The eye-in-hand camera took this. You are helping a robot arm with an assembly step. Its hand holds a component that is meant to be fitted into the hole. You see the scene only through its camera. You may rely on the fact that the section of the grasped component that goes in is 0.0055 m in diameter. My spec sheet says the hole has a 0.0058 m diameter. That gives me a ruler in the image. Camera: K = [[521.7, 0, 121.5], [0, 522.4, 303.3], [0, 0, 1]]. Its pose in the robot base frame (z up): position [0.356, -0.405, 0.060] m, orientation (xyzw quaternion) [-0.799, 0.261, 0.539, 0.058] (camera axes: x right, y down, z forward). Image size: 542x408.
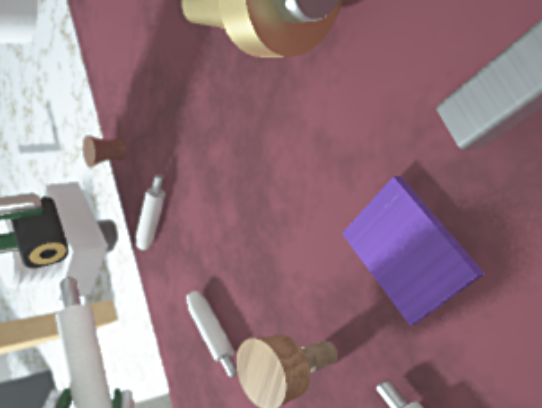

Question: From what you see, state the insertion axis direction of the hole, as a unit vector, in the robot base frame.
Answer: [0.00, 1.00, -0.06]
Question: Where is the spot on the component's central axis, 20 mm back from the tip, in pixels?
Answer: [79, 341]
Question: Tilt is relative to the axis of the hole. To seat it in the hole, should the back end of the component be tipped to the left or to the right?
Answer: right
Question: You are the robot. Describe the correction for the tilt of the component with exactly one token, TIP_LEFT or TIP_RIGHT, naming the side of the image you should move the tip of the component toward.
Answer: TIP_LEFT
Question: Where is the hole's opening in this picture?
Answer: [48, 253]
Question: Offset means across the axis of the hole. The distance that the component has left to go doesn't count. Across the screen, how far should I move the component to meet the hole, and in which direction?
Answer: 3.3 mm to the left
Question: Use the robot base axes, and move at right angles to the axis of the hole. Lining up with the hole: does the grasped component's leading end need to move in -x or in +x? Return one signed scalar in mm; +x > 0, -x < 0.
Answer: -0.2
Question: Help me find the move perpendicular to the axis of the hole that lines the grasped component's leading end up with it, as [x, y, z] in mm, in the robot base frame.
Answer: [-0.2, 0.2, 3.4]
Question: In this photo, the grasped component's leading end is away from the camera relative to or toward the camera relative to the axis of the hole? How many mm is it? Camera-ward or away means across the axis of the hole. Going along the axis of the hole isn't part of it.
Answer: 0.9 mm away
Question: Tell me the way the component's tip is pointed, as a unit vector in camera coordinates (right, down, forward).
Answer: [-0.22, -0.89, 0.40]
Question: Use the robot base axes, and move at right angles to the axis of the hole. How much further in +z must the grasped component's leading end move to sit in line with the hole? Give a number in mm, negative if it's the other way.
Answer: 3.4
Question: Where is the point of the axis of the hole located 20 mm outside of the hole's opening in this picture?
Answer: [64, 310]
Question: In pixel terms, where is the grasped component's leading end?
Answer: [67, 280]
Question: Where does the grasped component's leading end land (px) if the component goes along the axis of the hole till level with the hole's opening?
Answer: [58, 252]
